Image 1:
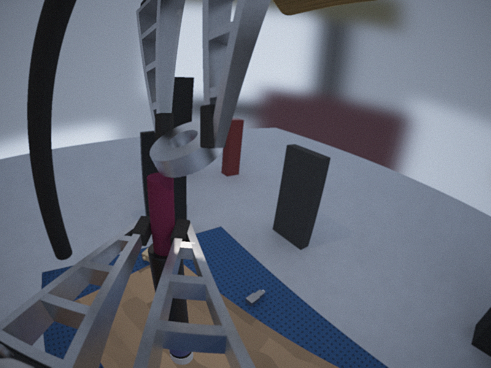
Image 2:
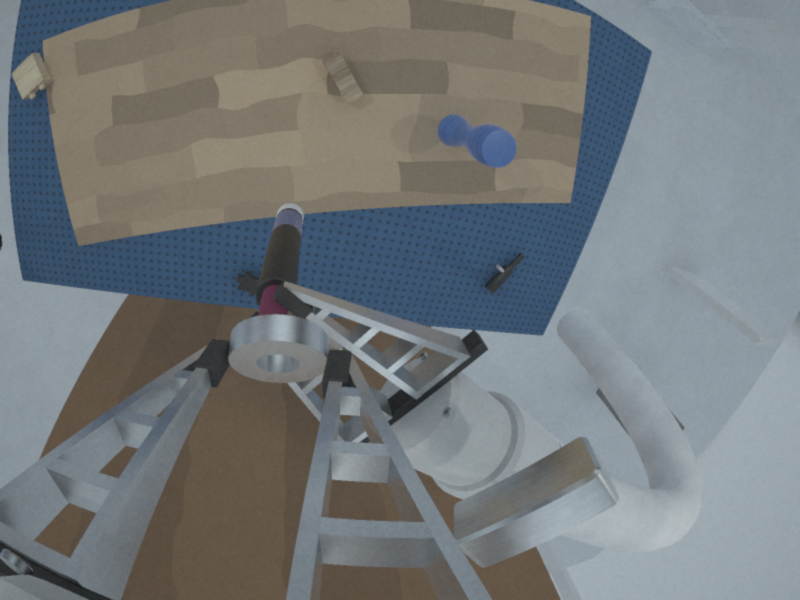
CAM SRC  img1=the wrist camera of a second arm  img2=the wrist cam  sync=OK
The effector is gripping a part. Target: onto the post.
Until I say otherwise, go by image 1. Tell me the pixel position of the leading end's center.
(190, 154)
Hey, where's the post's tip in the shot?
(160, 177)
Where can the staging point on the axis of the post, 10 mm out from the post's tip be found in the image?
(159, 153)
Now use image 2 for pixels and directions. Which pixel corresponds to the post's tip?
(267, 351)
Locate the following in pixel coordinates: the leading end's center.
(279, 339)
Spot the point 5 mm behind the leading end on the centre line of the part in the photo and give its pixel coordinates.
(278, 354)
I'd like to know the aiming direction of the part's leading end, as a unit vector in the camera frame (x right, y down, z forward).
[-0.11, -0.83, 0.54]
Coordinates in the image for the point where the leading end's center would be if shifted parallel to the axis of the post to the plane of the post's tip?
(281, 322)
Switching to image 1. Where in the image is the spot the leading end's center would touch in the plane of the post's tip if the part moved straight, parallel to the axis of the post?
(189, 175)
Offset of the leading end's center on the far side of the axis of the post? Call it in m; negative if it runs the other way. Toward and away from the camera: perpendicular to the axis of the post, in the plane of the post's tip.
0.001
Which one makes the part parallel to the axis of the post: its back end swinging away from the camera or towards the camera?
away
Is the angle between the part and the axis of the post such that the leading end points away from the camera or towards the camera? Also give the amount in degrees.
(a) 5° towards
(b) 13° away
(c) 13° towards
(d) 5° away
b
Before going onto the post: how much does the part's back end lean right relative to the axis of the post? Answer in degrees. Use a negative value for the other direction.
-24
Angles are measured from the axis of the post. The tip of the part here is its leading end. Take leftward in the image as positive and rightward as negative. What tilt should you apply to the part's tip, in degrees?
24°
